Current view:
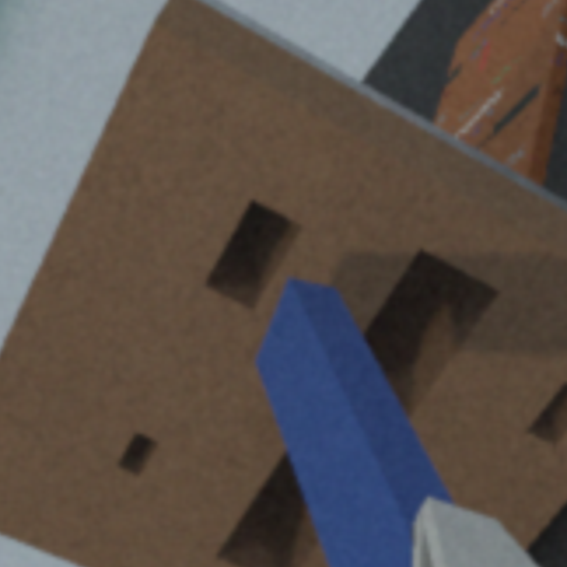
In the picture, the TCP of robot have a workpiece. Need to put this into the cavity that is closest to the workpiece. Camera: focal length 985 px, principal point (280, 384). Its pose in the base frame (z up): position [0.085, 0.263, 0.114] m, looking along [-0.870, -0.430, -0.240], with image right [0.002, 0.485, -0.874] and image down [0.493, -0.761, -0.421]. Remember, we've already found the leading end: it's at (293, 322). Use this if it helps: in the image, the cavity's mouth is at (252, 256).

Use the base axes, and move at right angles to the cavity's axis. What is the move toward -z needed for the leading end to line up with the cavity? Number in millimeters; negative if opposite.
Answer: -10.6
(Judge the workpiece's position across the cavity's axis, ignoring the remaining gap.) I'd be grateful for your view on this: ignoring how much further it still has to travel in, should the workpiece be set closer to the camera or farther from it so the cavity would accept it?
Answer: closer
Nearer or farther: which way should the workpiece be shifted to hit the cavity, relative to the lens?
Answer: Nearer
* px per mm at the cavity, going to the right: 5.8
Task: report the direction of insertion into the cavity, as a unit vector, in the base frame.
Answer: [-1.00, 0.00, 0.00]
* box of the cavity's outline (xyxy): [203, 198, 303, 310]
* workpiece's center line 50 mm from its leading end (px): (381, 516)
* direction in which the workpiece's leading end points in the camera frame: [-0.21, -0.55, 0.81]
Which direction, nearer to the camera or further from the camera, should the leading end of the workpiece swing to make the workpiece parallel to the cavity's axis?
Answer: further
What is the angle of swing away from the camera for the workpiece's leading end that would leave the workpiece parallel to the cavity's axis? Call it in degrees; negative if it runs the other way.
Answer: +5
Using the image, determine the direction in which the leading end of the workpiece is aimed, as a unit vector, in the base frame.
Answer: [-0.97, -0.03, 0.23]
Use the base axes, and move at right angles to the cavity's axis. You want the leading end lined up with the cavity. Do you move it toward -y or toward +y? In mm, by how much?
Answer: +y, 4.5 mm
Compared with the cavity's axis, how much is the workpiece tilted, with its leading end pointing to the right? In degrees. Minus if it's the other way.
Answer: -12
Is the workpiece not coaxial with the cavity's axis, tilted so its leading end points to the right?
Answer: no
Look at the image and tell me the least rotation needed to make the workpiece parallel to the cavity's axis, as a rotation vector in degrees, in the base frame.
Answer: [0, -13, -2]
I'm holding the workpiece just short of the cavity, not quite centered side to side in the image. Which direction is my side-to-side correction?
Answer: Leftward.
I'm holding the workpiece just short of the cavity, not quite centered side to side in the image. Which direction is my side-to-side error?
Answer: Rightward.
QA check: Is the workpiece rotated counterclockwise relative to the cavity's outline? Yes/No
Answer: Yes
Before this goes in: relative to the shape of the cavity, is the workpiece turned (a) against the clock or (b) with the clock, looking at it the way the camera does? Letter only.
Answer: a
